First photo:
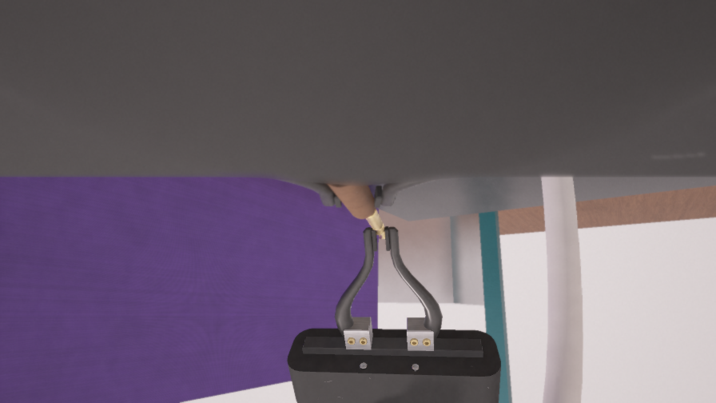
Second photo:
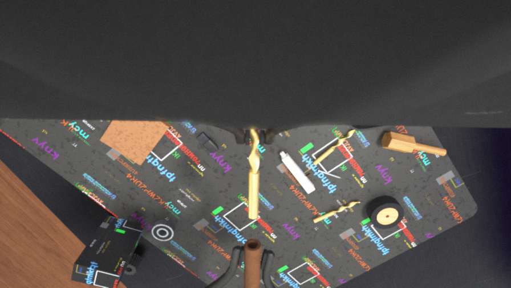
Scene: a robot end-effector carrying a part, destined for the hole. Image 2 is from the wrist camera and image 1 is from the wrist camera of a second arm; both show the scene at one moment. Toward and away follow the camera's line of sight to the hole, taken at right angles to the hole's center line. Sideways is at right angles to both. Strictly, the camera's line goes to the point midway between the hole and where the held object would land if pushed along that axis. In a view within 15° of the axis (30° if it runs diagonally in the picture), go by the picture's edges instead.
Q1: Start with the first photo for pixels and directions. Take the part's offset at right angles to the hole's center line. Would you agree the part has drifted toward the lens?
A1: No

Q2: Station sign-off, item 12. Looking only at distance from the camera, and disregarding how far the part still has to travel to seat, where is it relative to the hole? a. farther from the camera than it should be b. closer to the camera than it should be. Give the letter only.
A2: a

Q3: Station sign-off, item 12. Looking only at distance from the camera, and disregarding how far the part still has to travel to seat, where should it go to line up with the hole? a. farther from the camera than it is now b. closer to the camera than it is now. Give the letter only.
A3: b

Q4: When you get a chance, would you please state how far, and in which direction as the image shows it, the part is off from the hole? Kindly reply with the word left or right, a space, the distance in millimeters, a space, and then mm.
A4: right 1.4 mm
